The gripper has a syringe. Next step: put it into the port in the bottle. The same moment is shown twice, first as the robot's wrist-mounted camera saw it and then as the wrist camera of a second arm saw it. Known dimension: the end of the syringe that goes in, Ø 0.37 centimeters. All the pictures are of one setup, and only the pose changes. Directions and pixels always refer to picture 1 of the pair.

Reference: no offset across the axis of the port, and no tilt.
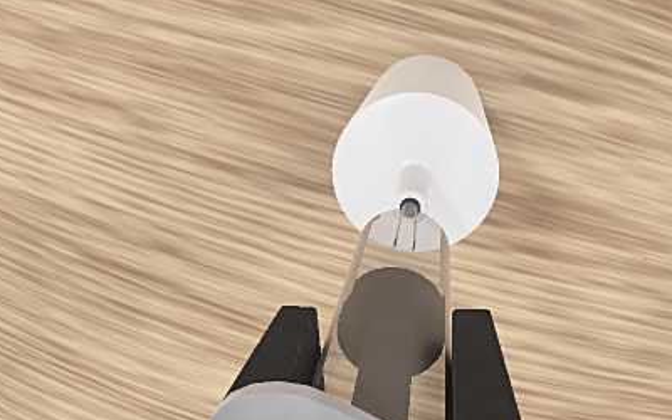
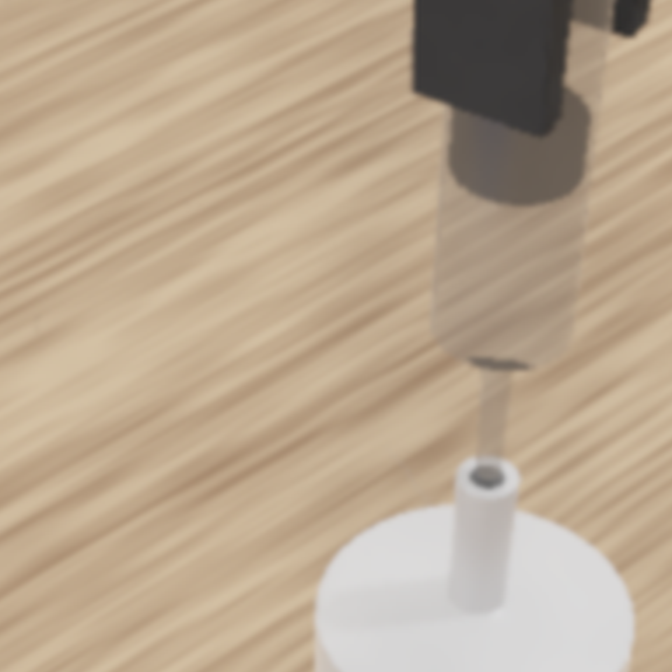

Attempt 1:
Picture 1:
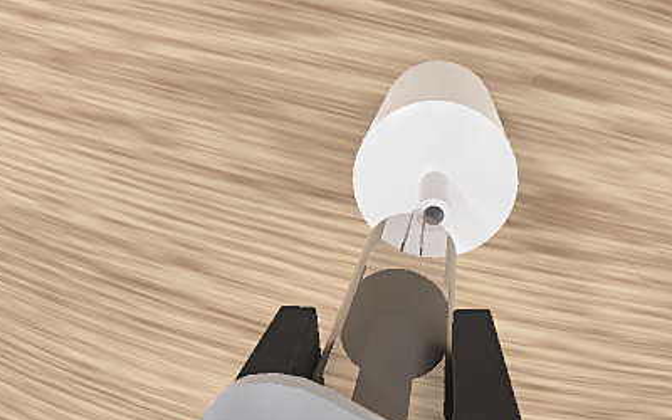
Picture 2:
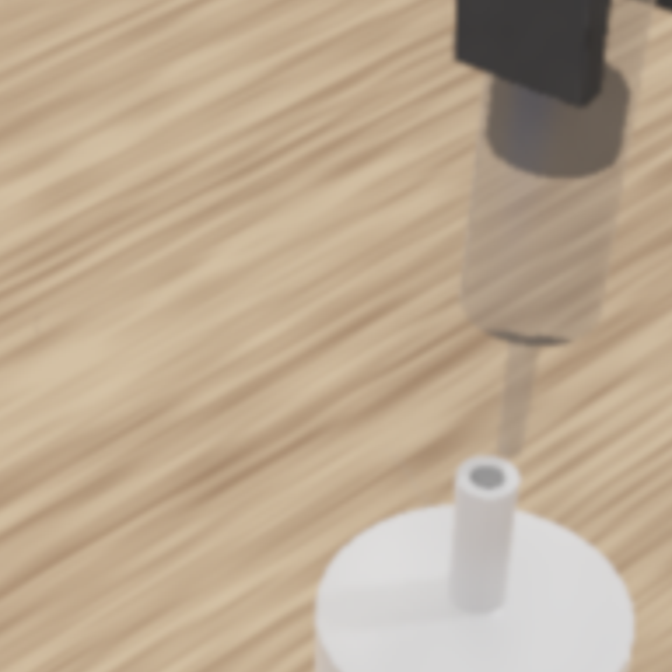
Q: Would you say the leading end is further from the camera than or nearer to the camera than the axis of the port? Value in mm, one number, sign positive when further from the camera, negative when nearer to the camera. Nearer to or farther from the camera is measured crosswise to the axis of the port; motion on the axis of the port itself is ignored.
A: -0.7
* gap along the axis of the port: 2.5 mm

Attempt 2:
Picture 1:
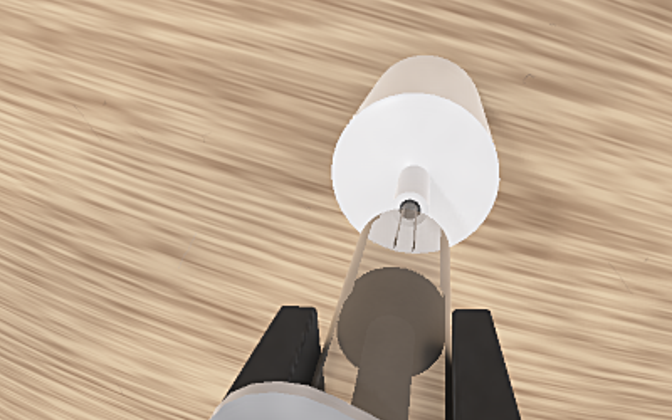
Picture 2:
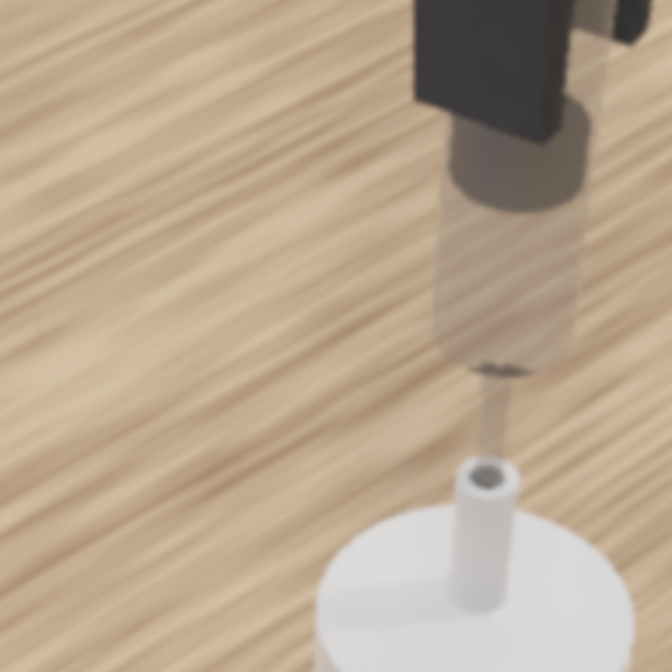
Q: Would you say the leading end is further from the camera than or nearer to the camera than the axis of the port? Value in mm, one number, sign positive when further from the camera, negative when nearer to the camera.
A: -0.1
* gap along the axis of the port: 0.2 mm

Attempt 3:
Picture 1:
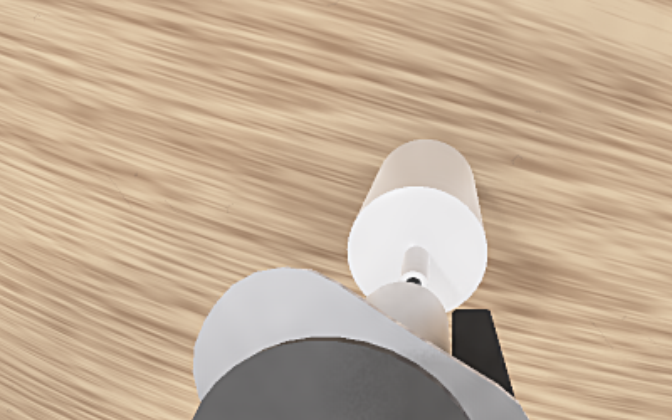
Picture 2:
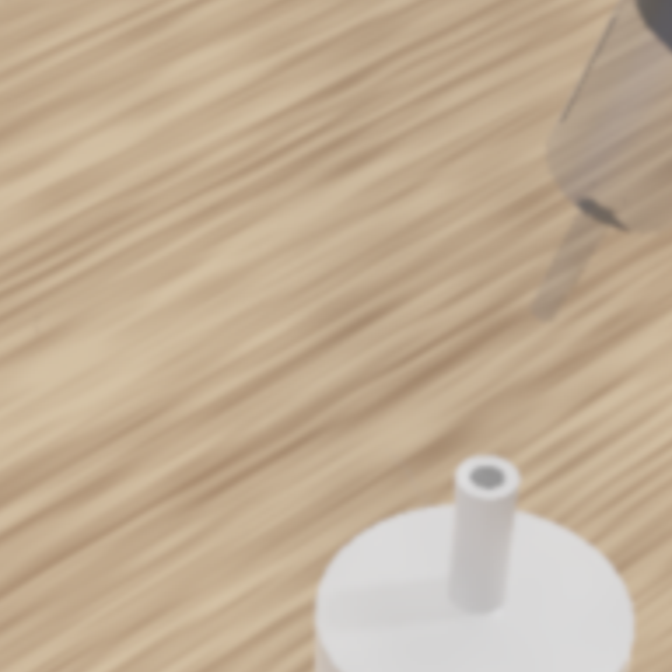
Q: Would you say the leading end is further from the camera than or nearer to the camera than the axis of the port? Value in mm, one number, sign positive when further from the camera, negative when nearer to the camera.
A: -4.8
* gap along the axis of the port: 25.3 mm
